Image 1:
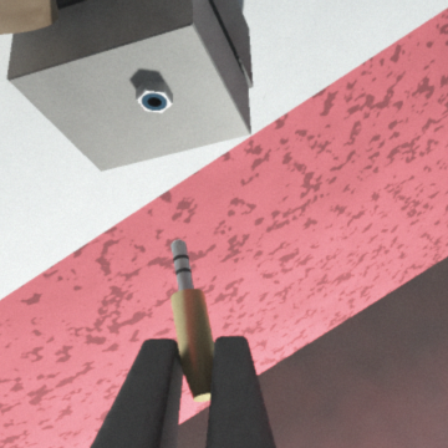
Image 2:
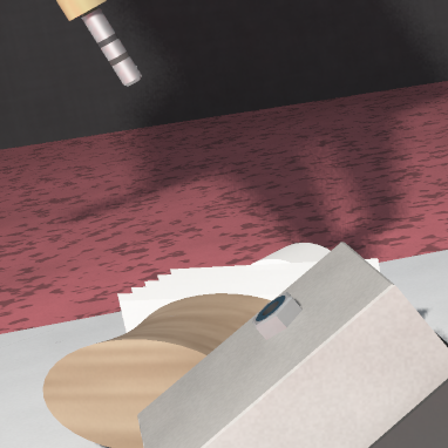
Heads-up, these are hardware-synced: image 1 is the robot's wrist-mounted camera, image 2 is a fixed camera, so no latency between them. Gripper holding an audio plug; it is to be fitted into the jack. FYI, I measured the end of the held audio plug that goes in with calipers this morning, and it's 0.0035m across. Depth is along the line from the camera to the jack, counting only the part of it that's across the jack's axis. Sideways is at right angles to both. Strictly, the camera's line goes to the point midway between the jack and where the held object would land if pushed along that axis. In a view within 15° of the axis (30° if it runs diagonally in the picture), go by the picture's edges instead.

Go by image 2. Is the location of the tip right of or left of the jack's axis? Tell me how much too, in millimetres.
8.1 mm right
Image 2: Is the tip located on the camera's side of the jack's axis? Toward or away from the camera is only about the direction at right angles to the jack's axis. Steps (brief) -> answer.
Image 2: tip at (134,82), jack at (270,308)
Image 1: tip at (178,242), jack at (154,102)
Let g be the gap along the axis, d the offset away from image 2's camera, and s the offset to the right in image 2
s ≈ 8.1 mm
In image 2 it looks 44.6 mm out along the axis: 0.97 g + 0.25 d = 44.6
In image 1 it looks 30.0 mm out along the axis: 0.75 g - 0.58 d - 0.31 s = 30.0
Solving: g = 45.3 mm, d = 2.6 mm
So: no
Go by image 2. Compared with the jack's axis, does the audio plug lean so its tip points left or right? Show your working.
Tip at (134,82)
10 mm back along its center line: (102,31)
If it were straight, that would be at (94,36)
The difference has a component of 9.4 px right
At about 5.92 px/mm, that's 9.4 / 5.92 = 1.6 mm
Its back end leans asin(1.6 / 10) = 9° that way, so its tip points left
So: left
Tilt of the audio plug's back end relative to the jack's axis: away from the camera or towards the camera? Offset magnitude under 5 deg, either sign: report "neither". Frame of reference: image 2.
neither
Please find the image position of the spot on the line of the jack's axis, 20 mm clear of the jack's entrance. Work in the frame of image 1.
(153,164)
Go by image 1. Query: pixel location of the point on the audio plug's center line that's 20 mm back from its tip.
(192,321)
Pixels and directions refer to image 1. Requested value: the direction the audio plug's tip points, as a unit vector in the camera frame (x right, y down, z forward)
[-0.22, -0.88, 0.42]
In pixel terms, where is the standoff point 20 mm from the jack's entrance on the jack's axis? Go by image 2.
(197,225)
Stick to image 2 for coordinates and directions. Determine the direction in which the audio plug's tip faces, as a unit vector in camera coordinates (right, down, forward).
[0.46, 0.83, 0.33]
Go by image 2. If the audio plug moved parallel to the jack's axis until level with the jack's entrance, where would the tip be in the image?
(302,276)
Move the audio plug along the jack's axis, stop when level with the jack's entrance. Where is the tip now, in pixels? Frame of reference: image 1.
(177,86)
